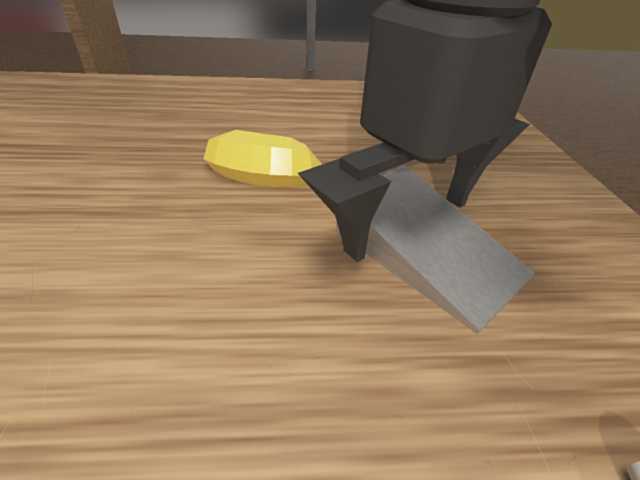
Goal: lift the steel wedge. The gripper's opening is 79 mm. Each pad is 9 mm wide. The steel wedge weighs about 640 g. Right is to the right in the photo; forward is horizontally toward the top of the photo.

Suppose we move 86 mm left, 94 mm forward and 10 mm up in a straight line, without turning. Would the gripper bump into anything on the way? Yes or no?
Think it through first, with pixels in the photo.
Path of the gripper's tip: (409, 226) to (274, 133)
Height above the table: 11 mm to 21 mm
After 95 mm, a finger hits the banana at (248, 164).
Answer: Yes
